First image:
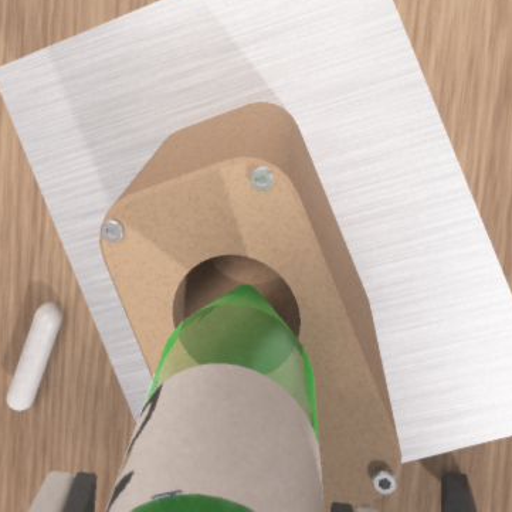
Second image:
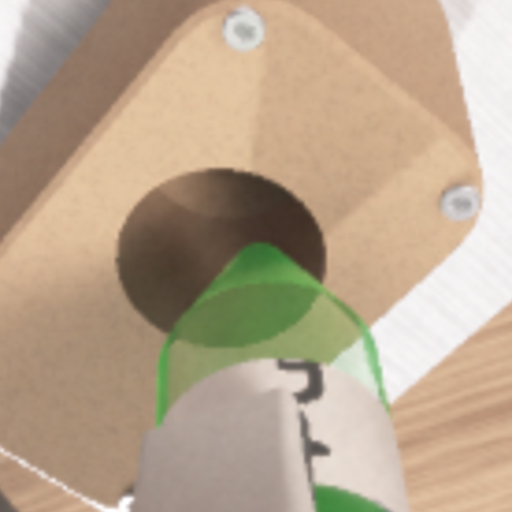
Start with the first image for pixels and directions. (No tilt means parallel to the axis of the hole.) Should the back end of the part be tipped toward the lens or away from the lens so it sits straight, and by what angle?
Away from the lens, 3°

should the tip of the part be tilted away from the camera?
no

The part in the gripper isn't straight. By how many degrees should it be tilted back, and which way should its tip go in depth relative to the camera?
3°, tip toward the camera

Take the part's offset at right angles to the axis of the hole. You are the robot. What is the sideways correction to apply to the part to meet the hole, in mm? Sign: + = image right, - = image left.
-2 mm

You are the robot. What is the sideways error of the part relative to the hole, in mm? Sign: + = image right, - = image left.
+2 mm

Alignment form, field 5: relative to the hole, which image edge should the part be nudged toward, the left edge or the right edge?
Left edge

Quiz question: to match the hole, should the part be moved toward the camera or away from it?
Away from it

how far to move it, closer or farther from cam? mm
farther, 5 mm
